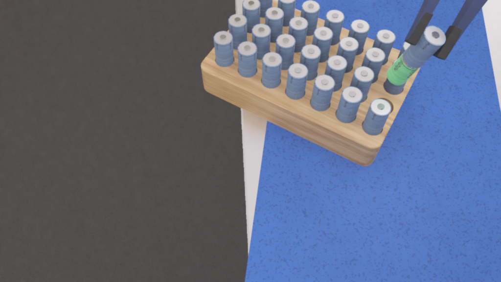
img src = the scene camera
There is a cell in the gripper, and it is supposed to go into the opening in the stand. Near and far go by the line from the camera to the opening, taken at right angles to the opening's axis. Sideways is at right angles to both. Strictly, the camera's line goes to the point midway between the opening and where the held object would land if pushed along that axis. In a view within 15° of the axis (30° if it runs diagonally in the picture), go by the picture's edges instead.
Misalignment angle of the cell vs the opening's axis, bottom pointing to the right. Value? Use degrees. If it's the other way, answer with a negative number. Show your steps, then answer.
Bottom at (396, 76)
50 mm back along its center line: (422, 48)
If it were straight, that would be at (411, 41)
The difference has a component of 13.4 px to the right
At about 1.13 px/mm, that's 13.4 / 1.13 = 11.9 mm
Its top leans asin(11.9 / 50) = 14° that way, so its bottom points to the left
Final answer: -14

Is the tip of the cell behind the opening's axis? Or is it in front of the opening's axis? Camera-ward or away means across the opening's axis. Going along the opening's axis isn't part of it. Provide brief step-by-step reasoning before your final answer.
Bottom at (396, 76), opening at (383, 106)
Gap along the axis ≈ 44.6 mm
Pushed straight in, it lands at (384, 102)
Its miss has a component of 4.0 px away from the viewer
Scale that way ≈ 0.73 px/mm
Offset = 4.0 / 0.73 = 5.5 mm
Final answer: behind

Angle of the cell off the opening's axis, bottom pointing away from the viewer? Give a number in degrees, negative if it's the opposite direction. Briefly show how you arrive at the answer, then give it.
Bottom at (396, 76)
50 mm back along its center line: (422, 48)
If it were straight, that would be at (411, 41)
The difference has a component of 1.4 px toward the viewer
At about 0.79 px/mm, that's 1.4 / 0.79 = 1.8 mm
Its top leans asin(1.8 / 50) = 2° that way, so its bottom points away from the viewer
Final answer: 2
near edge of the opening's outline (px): (379, 113)
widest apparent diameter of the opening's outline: 21 px
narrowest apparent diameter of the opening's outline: 16 px
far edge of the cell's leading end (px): (399, 69)
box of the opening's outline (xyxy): [372, 97, 393, 114]
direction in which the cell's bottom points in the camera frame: [-0.20, 0.38, 0.90]
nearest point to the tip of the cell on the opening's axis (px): (394, 80)
